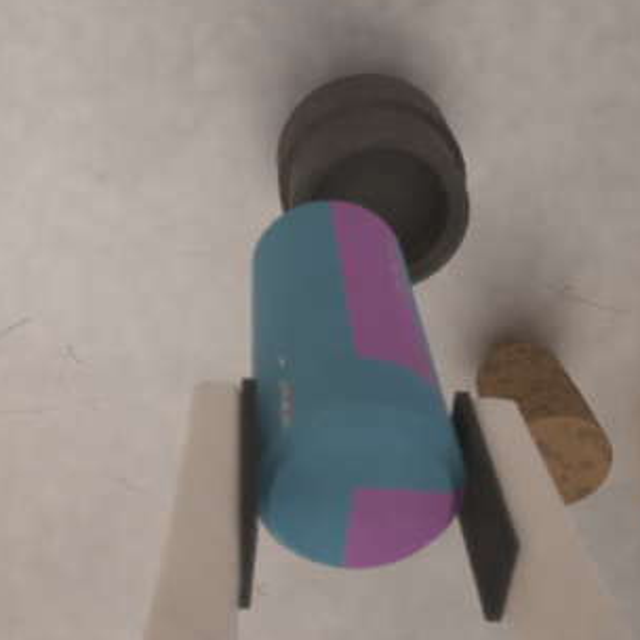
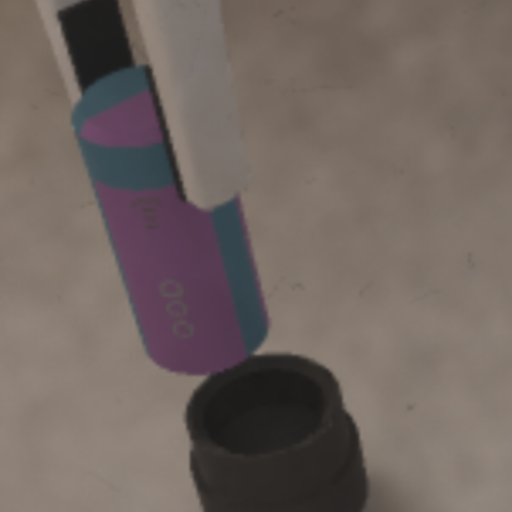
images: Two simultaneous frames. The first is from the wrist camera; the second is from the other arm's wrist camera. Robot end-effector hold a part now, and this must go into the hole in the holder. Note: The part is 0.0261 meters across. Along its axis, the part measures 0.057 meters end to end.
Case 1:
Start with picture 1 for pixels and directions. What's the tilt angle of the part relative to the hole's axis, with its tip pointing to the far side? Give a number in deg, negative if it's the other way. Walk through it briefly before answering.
If it were straight, the part would be seen about 30° from end-on
It's seen about 30° from end-on
Its back end leans 30 - 30 = 0°
Answer: 0
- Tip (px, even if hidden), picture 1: (326, 262)
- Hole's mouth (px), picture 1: (381, 217)
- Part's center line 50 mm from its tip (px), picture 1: (354, 460)
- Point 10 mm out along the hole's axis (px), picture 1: (388, 243)
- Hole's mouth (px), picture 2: (263, 403)
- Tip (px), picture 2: (208, 339)
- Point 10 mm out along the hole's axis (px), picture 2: (254, 368)
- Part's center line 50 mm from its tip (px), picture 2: (150, 130)
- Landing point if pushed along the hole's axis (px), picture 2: (222, 386)
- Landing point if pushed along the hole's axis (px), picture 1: (320, 226)
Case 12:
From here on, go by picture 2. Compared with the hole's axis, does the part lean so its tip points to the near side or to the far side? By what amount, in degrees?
0°
